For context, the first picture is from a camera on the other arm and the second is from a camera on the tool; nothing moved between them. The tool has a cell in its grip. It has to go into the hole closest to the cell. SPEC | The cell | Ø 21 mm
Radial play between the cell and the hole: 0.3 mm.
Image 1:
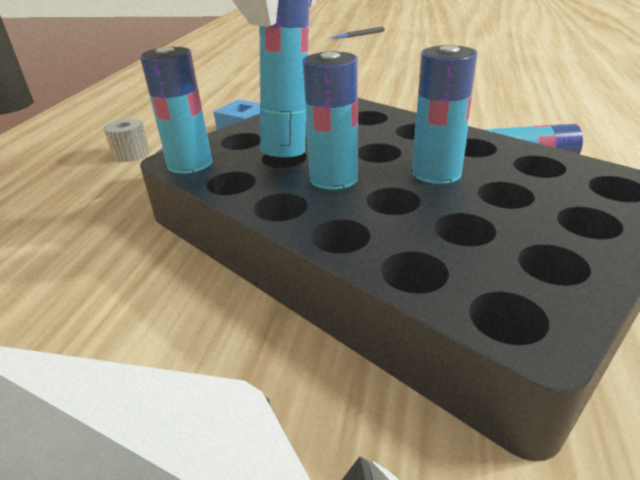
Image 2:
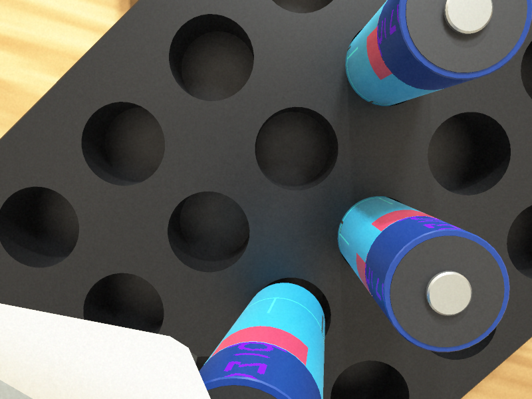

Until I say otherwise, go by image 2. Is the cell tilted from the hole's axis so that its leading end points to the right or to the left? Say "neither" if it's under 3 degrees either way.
Right

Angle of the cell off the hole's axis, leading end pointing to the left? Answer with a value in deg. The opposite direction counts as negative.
-6

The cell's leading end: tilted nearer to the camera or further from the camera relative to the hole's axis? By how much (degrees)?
7 degrees further

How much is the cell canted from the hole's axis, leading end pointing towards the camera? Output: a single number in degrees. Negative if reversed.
-7

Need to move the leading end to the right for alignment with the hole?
Yes

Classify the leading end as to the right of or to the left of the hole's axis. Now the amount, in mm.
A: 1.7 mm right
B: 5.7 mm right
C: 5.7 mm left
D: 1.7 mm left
D
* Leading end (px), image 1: [282, 150]
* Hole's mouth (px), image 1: [284, 157]
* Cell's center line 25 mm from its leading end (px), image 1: [283, 96]
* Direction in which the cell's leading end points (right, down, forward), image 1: [-0.05, 0.89, 0.46]
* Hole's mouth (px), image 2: [290, 316]
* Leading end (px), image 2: [285, 322]
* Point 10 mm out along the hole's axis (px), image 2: [292, 330]
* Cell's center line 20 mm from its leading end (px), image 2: [277, 344]
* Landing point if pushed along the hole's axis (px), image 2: [284, 318]
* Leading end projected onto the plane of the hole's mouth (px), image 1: [283, 156]
